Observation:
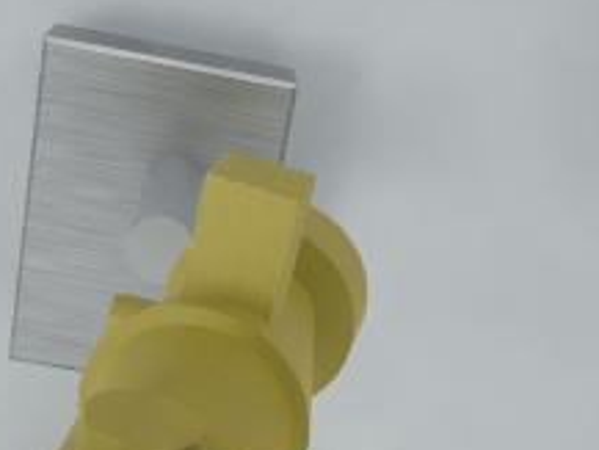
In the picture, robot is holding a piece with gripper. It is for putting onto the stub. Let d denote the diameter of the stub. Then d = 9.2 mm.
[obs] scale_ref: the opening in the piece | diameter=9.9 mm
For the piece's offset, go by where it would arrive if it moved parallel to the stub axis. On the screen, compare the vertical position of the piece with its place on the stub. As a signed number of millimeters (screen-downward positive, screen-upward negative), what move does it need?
+3 mm
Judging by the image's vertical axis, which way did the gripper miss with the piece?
Up
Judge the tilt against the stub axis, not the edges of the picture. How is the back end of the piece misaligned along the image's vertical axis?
Tilted down
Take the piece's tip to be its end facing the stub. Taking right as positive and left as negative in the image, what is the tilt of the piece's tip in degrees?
14°
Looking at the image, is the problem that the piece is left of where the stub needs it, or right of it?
It's right of it.
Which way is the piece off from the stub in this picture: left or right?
right
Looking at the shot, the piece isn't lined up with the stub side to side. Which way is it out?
Right
